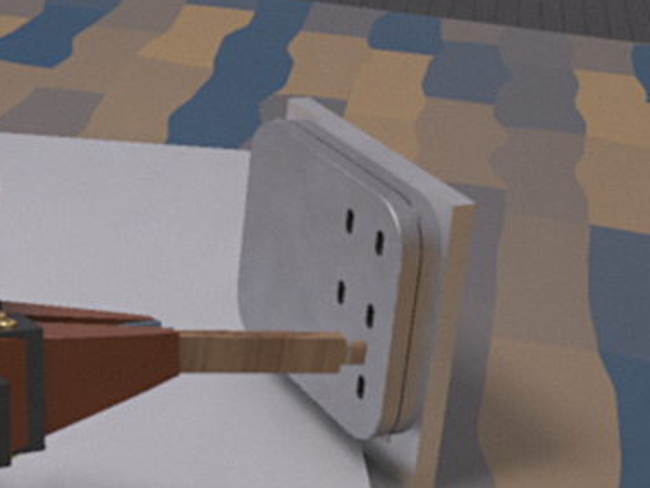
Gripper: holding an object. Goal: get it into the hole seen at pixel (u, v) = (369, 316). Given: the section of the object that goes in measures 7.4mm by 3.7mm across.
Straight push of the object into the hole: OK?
No. Swing the object's tail end 8° down in the image and 5° toward the camera, pivoting on its tip. Shift the object 10.5 mm up in the image and 23.3 mm away from the camera. Then push it straight in.

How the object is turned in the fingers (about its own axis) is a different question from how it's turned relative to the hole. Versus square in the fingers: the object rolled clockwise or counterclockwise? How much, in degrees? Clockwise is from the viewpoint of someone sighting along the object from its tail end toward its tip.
Hard to tell from this view: somewhere between 37° clockwise and 5° clockwise. I'd look again from closer, or from another side.
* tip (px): (363, 353)
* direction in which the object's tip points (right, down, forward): [0.94, 0.05, 0.34]
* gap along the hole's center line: 17.6 mm
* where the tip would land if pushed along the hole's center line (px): (415, 345)
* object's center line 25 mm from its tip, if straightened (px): (286, 363)
